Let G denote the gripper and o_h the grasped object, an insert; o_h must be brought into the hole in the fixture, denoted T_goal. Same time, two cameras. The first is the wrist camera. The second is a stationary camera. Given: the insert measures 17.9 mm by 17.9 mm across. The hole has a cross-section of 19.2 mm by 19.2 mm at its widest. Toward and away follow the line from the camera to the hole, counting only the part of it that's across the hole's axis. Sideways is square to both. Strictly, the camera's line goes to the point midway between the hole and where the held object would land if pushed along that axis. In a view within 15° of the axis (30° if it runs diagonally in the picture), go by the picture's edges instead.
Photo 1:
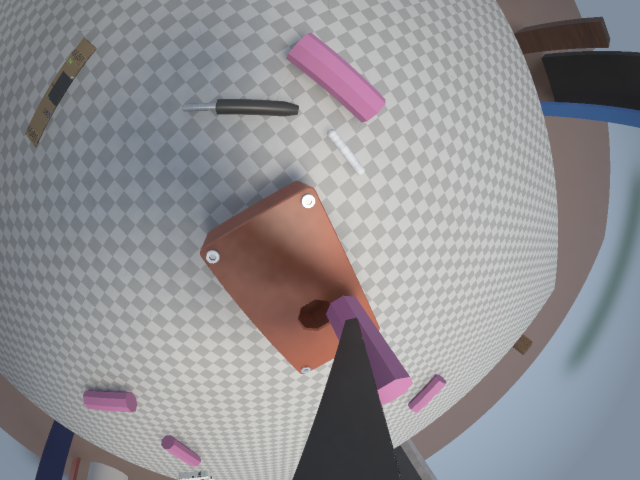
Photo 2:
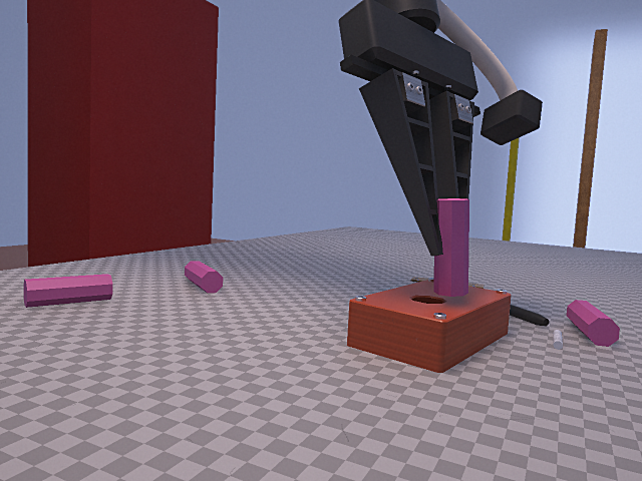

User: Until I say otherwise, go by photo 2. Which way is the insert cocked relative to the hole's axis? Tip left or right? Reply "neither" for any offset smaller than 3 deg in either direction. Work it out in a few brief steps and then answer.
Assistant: Tip at [451, 292]
50 mm back along its center line: [451, 207]
If it were straight, that would be at [457, 206]
The difference has a component of 5.9 px left
At about 1.81 px/mm, that's 5.9 / 1.81 = 3.3 mm
Its tail end leans asin(3.3 / 50) = 4° that way, so its tip points right
Answer: Right
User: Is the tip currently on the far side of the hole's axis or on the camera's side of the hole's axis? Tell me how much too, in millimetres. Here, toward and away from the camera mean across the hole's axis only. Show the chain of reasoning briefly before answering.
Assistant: Photo 2: tip at [451, 292], hole at [428, 299]
Photo 1: tip at [343, 309], hole at [316, 315]
Let g be the gap along the axis, d the offset away from photo 2's camera, and s the offset to the right in photo 2
s ≈ 12.9 mm
In photo 2 it looks 5.3 mm out along the axis: 0.98 g + 0.21 d = 5.3
In photo 1 it looks 3.3 mm out along the axis: 0.64 g - 0.66 d - 0.39 s = 3.3
Solving: g = 6.7 mm, d = -6.1 mm
Answer: Camera's side, 6.1 mm
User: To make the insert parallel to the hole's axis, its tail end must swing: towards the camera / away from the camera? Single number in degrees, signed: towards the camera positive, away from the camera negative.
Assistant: -3
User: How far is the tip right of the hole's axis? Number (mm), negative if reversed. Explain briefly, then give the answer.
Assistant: Tip at [451, 292], hole at [428, 299]
Gap along the axis ≈ 6.8 mm
Pushed straight in, it lands at [450, 303]
Its miss has a component of 22.3 px right
Scale that way ≈ 1.74 px/mm
Offset = 22.3 / 1.74 = 12.8 mm
Answer: 12.8
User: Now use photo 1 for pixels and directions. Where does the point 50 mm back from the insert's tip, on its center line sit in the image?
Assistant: [387, 384]
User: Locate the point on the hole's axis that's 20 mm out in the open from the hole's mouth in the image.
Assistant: [328, 338]
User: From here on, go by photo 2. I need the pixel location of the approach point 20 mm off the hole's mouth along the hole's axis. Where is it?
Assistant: [430, 266]
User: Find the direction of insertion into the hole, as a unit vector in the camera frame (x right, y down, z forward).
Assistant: [-0.05, 0.99, 0.09]
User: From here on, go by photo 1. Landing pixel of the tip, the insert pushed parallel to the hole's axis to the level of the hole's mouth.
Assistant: [339, 303]
